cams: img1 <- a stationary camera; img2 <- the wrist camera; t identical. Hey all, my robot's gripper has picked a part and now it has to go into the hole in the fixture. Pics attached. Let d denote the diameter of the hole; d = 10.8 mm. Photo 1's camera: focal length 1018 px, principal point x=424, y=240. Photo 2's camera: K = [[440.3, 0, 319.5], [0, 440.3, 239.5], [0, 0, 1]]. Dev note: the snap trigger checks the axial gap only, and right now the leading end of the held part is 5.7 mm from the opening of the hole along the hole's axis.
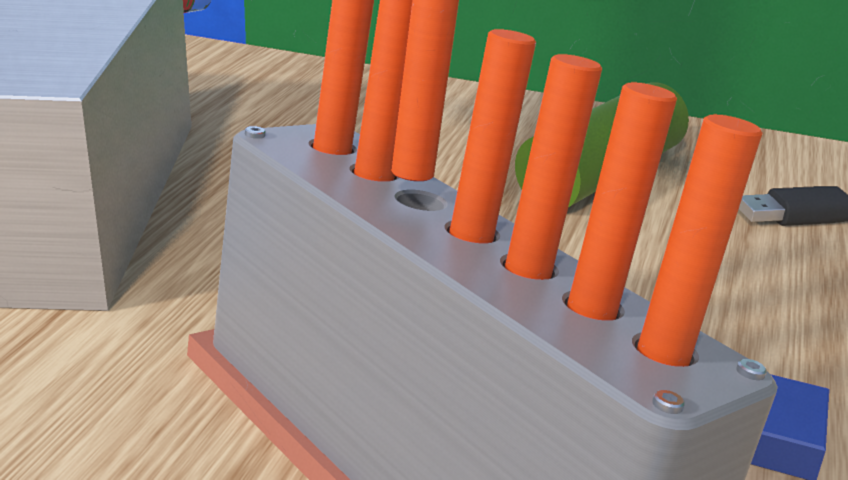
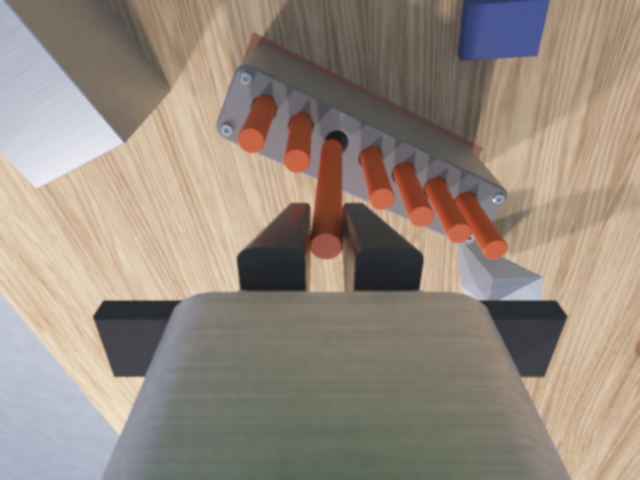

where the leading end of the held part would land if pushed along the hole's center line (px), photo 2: x=331, y=145
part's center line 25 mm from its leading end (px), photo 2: x=330, y=172
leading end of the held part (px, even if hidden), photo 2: x=331, y=149
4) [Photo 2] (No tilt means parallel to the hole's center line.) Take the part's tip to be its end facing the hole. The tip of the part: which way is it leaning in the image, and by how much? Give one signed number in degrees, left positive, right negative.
-2°
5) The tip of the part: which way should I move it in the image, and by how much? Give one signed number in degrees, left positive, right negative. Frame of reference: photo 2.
2°
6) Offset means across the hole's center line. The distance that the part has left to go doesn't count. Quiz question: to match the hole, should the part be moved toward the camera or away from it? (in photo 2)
Toward it
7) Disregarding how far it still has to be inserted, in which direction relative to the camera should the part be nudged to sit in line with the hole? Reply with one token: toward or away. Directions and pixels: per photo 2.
toward
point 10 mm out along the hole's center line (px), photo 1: x=428, y=158
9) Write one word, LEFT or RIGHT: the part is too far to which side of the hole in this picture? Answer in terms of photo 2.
LEFT
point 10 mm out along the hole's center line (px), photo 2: x=337, y=150
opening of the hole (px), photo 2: x=336, y=142
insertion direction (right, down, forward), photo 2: [0.00, -0.52, 0.85]
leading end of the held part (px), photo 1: x=412, y=174
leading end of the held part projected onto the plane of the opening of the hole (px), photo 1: x=408, y=198
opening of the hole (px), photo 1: x=421, y=200
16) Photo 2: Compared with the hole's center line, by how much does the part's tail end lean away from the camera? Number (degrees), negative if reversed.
0
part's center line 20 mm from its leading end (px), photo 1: x=424, y=87
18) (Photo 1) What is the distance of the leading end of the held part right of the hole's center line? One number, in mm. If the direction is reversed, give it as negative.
-2.8
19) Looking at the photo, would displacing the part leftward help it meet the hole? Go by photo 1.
No
